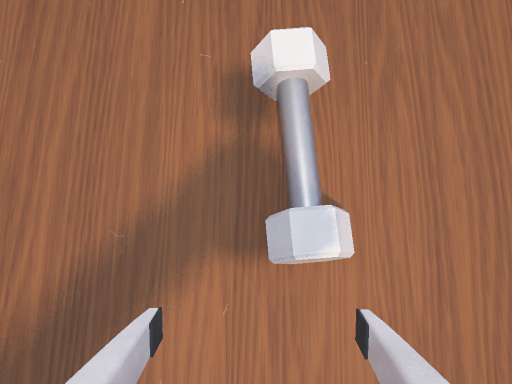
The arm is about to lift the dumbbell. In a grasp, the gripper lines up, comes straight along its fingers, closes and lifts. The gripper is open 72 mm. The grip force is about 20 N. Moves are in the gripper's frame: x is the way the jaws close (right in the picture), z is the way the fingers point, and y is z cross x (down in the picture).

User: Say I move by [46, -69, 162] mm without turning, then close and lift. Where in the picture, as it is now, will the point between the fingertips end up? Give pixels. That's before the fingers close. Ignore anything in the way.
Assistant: [321, 142]

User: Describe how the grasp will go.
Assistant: It's held firmly, and lifts cleanly.

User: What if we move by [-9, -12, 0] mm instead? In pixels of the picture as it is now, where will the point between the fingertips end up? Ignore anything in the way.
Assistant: [233, 291]

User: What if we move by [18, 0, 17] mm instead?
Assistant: [301, 305]

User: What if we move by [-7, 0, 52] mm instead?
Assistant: [244, 277]

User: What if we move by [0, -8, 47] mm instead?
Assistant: [259, 266]

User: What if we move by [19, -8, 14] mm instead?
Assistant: [306, 288]

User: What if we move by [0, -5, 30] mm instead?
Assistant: [259, 282]

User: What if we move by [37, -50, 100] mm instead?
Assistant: [319, 172]
